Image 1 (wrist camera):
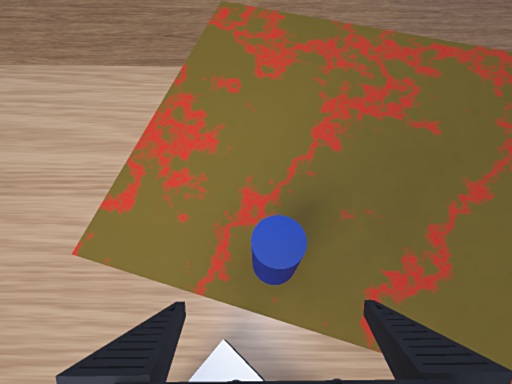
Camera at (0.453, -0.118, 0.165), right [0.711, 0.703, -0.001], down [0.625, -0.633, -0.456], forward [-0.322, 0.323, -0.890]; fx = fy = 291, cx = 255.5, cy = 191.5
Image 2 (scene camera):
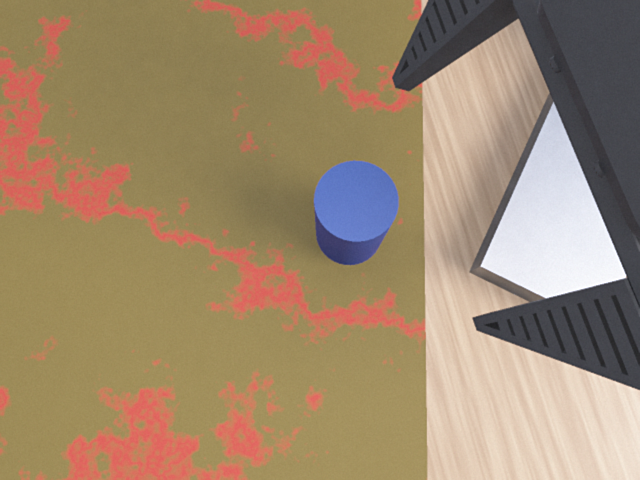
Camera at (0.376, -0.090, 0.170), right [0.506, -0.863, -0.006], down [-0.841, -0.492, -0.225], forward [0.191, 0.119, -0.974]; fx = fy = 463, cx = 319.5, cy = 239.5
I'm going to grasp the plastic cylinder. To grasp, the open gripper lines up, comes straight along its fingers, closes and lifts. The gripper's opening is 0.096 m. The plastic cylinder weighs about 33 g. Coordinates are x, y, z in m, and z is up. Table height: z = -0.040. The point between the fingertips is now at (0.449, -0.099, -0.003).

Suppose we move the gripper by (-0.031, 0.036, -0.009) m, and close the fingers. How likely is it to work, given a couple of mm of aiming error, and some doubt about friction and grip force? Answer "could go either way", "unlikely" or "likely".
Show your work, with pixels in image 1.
Open fingertips: (202, 230) and (351, 228)
Their height above the table: 0.028 m
Way in: clear.
The fingers overlap it by 0.032 m from their tips.
Width at the pads: 0.030 m
Once gripped, the pads press on it head-on.
Weight: about 33 g
Center of mass: (276, 253)
The pads can hold that.
Answer: likely

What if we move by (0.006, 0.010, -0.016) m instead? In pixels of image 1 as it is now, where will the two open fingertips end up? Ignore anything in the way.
(211, 306) and (373, 305)

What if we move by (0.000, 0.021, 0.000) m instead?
(214, 281) and (384, 279)
